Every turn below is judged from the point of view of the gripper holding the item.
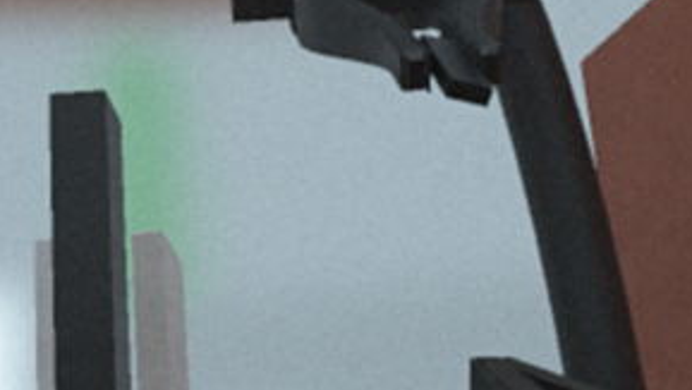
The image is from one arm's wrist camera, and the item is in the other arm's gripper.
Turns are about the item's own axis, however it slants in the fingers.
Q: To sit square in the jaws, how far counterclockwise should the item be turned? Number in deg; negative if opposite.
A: -18.2
